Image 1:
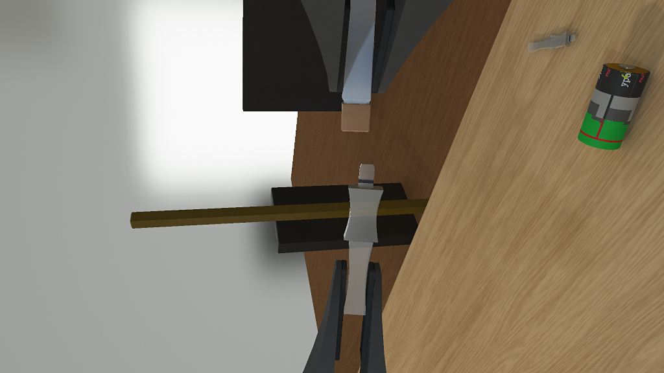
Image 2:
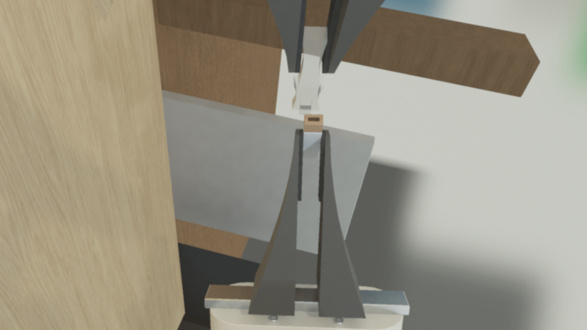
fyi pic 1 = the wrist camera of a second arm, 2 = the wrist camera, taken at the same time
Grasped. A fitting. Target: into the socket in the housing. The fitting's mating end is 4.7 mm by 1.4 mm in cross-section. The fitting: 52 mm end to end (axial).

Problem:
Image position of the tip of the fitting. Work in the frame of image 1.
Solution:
[367, 164]

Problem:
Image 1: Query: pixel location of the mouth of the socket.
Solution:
[354, 130]

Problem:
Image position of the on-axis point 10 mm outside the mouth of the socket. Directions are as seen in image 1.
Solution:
[353, 161]

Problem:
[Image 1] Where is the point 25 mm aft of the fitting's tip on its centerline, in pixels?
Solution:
[360, 238]

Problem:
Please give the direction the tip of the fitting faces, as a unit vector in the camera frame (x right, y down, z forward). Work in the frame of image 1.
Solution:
[0.07, -0.96, -0.29]

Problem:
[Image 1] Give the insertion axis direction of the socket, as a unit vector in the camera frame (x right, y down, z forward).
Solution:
[0.03, -0.96, -0.28]

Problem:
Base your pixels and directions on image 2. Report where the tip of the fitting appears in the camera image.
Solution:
[304, 113]

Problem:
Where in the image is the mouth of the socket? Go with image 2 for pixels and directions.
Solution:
[313, 119]

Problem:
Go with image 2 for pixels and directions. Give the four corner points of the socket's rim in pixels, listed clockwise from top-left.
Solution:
[307, 116], [319, 117], [319, 121], [307, 120]

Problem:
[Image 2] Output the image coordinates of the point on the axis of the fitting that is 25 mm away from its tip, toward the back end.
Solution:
[308, 81]

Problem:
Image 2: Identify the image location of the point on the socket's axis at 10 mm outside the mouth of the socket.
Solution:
[314, 108]

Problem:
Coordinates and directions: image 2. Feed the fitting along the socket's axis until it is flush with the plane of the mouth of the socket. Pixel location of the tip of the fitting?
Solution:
[304, 124]

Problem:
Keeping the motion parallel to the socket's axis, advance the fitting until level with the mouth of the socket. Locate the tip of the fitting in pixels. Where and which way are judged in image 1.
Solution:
[369, 132]

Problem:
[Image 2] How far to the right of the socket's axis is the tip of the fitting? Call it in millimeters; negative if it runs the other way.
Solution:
-4.1

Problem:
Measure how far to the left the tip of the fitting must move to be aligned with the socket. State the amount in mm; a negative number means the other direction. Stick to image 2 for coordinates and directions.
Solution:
-4.1

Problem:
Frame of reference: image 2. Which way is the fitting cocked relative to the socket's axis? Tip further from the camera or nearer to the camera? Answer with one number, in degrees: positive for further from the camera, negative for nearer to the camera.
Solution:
-1

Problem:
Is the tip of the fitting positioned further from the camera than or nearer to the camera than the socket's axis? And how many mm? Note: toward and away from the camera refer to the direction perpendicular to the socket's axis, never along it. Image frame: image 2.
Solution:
Nearer, 2.9 mm

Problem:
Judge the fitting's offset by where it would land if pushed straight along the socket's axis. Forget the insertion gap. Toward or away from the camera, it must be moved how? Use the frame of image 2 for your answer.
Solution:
Away from the camera

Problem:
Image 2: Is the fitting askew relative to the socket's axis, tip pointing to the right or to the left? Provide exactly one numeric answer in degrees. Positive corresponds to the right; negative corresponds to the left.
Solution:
-2

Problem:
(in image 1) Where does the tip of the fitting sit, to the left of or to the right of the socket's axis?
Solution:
Right

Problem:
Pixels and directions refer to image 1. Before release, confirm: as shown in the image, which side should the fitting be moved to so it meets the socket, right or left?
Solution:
Left

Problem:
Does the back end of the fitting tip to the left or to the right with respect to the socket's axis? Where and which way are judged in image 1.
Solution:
Left
